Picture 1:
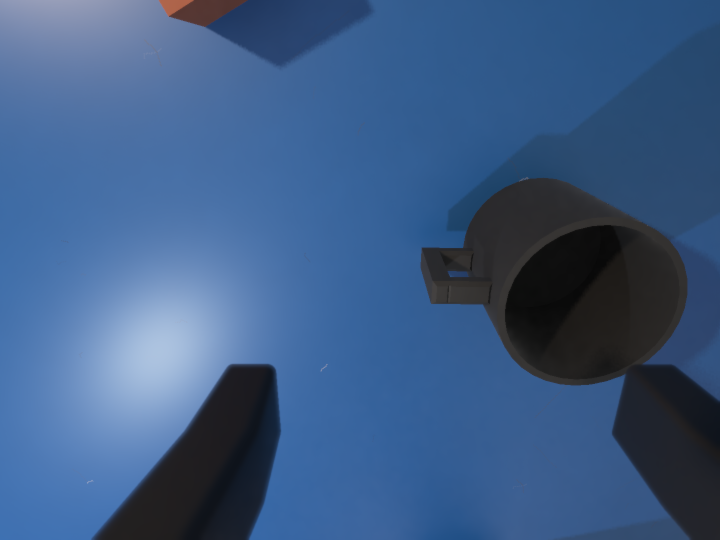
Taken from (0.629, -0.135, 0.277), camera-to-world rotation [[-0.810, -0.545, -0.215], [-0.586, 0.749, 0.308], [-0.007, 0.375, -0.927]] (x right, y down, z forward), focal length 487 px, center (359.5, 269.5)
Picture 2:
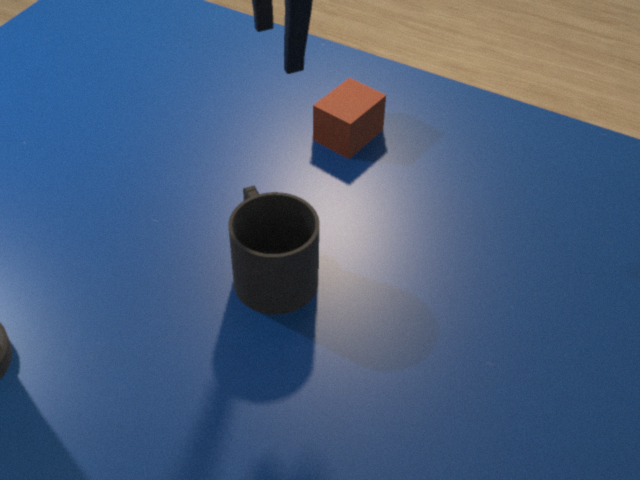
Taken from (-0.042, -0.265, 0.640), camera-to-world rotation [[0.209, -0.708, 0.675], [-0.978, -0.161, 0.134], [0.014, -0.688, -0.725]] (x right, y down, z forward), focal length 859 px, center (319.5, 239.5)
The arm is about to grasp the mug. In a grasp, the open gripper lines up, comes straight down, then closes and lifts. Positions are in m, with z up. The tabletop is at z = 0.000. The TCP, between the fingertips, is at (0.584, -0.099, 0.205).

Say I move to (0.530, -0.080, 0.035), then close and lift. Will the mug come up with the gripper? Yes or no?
Yes
